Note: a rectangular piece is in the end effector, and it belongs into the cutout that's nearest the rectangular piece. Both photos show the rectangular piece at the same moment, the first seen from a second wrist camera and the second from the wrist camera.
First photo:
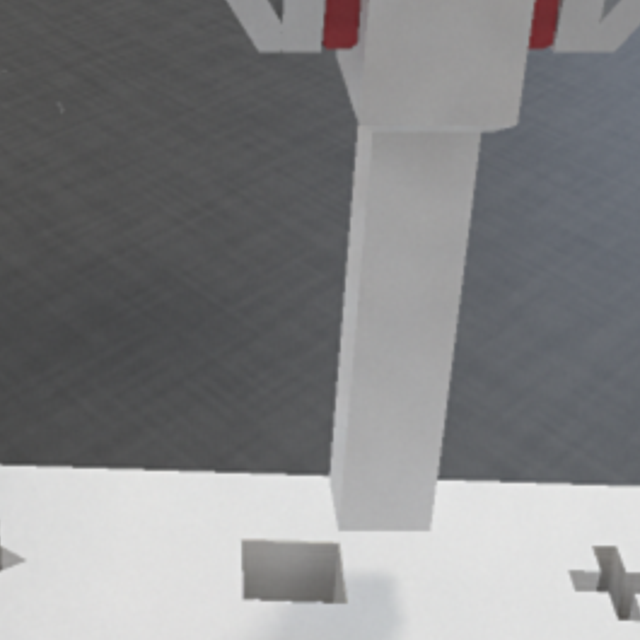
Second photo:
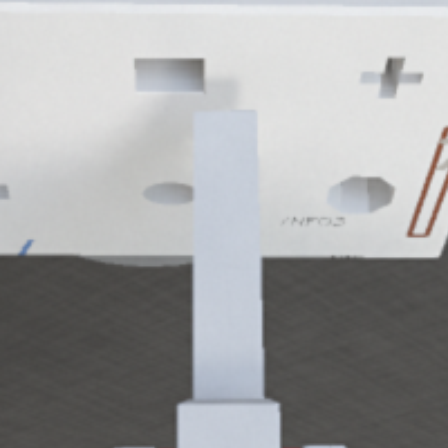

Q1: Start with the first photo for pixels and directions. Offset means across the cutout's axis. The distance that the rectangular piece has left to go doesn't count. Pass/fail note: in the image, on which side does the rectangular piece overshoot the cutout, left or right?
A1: Right
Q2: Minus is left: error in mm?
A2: 6.5 mm
